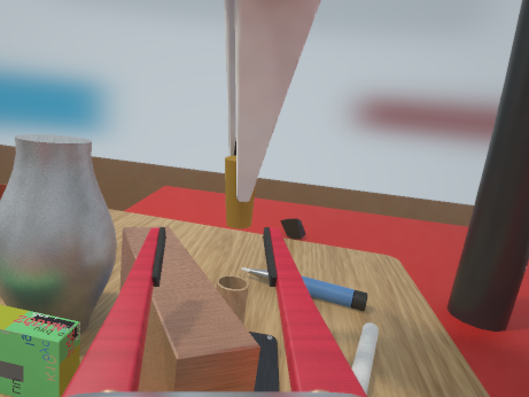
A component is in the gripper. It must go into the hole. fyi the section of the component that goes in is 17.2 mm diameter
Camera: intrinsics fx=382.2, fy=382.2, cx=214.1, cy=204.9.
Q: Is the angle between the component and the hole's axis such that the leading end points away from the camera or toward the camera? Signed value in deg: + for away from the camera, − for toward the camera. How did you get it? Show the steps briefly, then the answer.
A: If it were straight, the component would be seen about 73° from end-on
It's seen about 70° from end-on
Its tail end leans 73 - 70 = 3° toward the camera, so its leading end points away from the camera
=> 3
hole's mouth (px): (232, 282)
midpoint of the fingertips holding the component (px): (238, 189)
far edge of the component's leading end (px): (239, 220)
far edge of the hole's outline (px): (233, 276)
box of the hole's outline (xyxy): [218, 276, 246, 289]
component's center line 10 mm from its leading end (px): (239, 208)
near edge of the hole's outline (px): (232, 288)
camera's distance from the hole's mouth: 24.3 cm
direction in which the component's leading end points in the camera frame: [-0.01, 0.95, 0.30]
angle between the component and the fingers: 12°
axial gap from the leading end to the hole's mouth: 38.3 mm
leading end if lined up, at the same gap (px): (240, 224)
